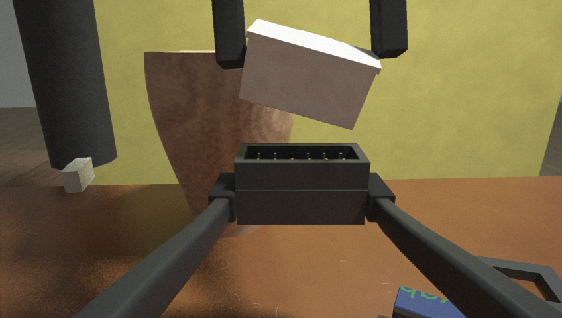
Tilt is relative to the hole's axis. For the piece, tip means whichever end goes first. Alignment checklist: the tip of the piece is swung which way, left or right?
left
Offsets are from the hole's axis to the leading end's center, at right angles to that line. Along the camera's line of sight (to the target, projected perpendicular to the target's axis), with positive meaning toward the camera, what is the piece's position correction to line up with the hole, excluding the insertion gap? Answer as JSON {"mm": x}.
{"mm": 2.7}
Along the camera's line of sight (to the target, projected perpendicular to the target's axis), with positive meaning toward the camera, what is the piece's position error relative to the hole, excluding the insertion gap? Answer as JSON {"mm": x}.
{"mm": -2.7}
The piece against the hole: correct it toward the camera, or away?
toward the camera
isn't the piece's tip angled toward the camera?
no
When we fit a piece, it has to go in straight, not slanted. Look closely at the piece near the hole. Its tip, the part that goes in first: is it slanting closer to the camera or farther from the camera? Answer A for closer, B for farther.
B
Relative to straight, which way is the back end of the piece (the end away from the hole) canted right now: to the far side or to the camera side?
Camera side
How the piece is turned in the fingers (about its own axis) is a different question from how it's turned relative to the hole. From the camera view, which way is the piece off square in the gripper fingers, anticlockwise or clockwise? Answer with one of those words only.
clockwise
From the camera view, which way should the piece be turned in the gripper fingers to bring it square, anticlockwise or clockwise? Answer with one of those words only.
anticlockwise
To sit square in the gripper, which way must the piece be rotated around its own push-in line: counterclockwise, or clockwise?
It must be rotated counterclockwise, by 10 degrees.
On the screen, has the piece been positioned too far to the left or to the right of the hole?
It has been positioned too far to the left.
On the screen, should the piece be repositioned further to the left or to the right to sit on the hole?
It should be repositioned further to the right.
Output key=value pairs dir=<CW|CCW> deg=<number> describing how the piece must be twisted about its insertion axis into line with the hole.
dir=CCW deg=7
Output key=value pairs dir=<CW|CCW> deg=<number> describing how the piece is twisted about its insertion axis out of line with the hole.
dir=CW deg=7
